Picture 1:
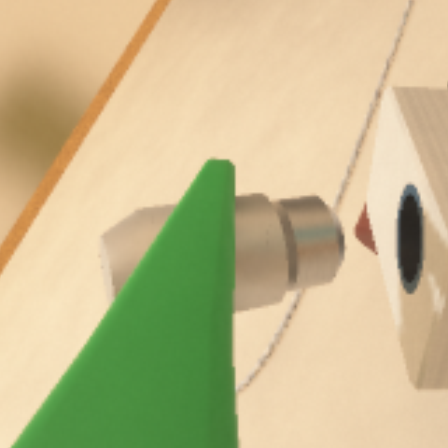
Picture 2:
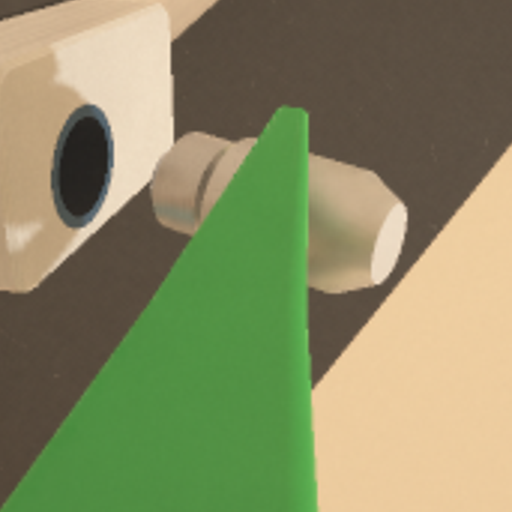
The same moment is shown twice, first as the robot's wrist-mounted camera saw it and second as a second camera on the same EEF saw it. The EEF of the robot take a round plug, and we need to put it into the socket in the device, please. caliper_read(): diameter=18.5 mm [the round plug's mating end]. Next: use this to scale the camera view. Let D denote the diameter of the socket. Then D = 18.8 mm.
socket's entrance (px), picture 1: (409, 238)
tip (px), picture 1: (331, 237)
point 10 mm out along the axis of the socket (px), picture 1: (362, 238)
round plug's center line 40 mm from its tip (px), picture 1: (130, 271)
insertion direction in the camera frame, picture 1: [0.98, 0.01, 0.19]
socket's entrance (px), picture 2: (85, 166)
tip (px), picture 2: (174, 176)
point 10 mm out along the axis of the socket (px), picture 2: (138, 172)
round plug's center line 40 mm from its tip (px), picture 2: (368, 237)
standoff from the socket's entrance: 16.6 mm
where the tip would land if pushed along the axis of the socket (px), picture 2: (85, 166)
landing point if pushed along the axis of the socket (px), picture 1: (409, 237)

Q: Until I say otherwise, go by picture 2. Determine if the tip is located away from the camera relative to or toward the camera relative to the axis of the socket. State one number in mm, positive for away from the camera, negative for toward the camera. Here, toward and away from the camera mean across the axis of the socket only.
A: 0.1

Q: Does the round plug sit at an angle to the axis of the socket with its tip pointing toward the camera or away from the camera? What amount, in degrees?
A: away, 15.3°

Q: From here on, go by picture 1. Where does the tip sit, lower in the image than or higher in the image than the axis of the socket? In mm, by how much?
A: higher, 0.1 mm

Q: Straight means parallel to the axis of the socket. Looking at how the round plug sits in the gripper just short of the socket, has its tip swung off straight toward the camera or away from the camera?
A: Its tip has swung 15.7° away from the camera.
